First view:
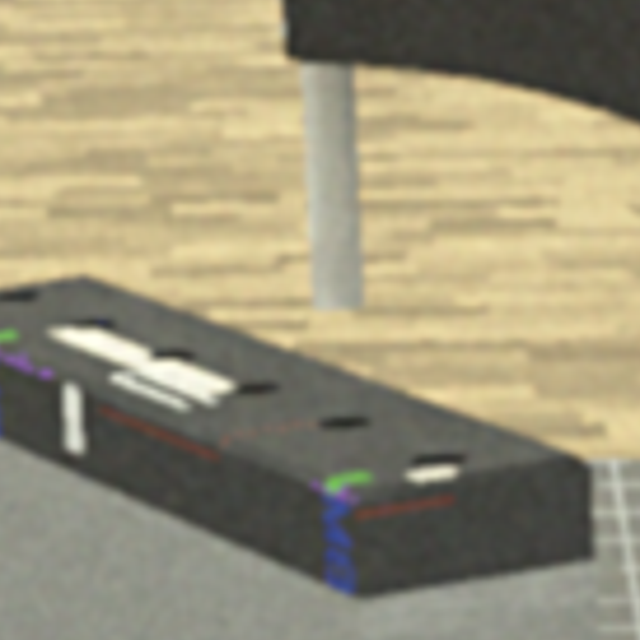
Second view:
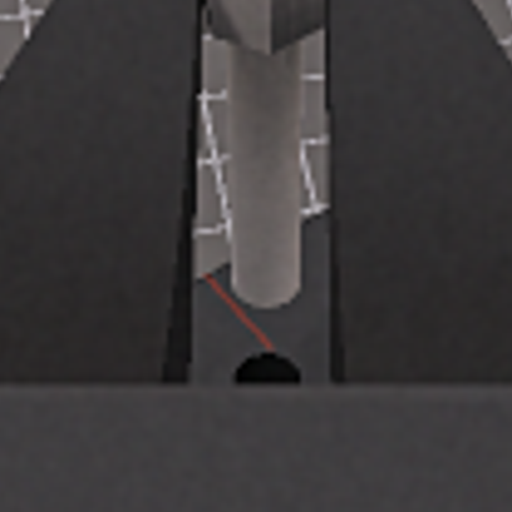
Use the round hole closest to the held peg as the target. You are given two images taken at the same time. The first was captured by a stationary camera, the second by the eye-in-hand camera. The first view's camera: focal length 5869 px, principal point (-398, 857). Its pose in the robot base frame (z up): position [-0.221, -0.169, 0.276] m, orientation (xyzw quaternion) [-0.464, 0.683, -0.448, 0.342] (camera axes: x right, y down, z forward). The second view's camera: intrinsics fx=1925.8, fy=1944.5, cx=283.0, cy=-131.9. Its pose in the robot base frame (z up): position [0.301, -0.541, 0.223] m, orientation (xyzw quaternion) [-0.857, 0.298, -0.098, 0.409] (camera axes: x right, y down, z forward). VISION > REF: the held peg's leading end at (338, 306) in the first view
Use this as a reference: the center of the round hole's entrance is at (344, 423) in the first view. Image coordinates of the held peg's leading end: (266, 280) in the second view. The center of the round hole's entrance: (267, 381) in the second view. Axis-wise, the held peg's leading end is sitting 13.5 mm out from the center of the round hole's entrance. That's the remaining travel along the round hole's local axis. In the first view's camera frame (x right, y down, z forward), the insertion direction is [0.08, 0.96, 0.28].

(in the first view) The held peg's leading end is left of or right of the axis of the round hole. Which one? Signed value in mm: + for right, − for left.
0.0
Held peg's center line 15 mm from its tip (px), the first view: (333, 174)
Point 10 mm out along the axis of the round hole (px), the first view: (340, 336)
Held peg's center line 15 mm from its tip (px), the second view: (265, 156)
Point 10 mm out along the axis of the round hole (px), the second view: (266, 307)
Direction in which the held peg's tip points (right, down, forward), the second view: [0.00, 0.79, 0.61]
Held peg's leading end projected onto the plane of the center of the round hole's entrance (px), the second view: (267, 381)
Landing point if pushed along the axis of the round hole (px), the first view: (344, 423)
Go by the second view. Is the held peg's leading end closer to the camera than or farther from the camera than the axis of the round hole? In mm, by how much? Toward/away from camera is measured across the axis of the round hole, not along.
0.0 mm
